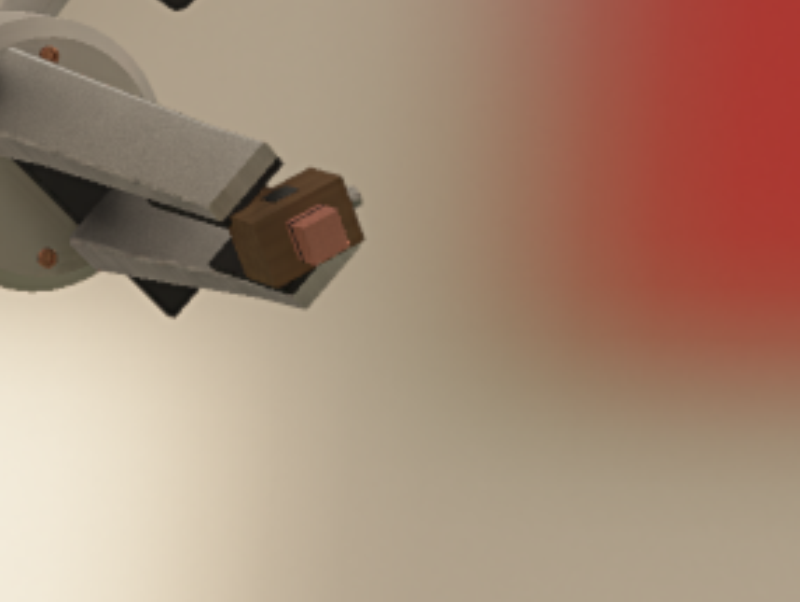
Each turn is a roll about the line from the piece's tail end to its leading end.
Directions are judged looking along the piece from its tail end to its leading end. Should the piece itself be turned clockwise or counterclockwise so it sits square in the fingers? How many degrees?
clockwise, 22°

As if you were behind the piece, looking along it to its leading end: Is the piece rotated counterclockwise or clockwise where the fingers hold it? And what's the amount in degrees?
counterclockwise, 22°

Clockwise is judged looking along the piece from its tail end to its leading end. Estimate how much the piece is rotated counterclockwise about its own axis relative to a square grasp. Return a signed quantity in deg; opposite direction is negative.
22

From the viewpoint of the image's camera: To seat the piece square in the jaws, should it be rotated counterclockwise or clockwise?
counterclockwise
